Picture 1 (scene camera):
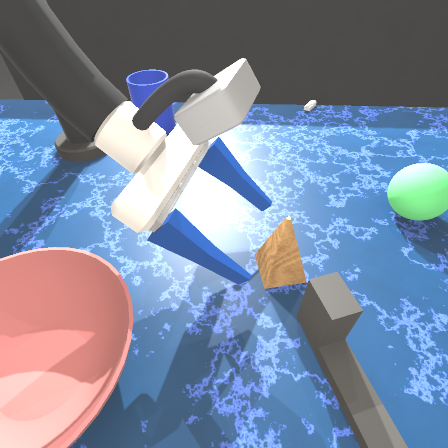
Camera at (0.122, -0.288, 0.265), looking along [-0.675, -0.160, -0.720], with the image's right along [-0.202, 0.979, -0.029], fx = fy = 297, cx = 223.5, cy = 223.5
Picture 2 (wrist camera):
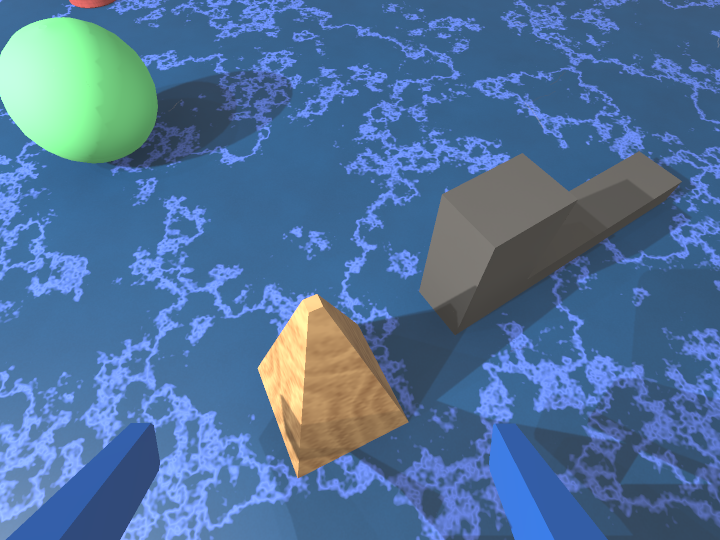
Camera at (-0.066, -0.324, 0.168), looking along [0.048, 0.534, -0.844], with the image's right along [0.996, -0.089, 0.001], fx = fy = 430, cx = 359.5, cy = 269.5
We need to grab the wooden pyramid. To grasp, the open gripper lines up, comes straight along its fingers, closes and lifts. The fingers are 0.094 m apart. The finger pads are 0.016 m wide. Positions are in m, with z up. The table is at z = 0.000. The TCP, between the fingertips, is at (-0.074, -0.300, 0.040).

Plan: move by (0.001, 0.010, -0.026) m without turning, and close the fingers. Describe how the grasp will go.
It slips out as the fingers close.
